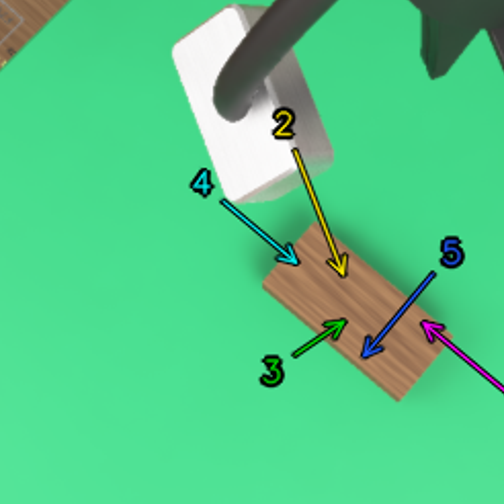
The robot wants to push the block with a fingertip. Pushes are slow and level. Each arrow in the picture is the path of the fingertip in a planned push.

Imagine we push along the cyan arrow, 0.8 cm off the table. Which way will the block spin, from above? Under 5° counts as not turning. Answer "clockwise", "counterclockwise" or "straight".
straight
